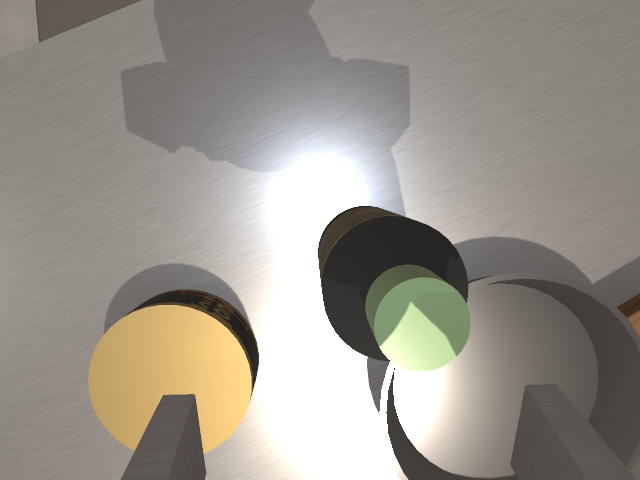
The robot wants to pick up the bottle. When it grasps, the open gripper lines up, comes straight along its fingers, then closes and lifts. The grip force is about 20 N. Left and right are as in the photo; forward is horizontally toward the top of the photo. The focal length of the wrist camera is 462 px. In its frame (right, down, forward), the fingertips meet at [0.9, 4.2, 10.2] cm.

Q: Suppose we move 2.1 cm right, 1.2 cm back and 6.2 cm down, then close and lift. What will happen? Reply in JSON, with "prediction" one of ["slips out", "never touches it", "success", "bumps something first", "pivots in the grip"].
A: {"prediction": "slips out"}
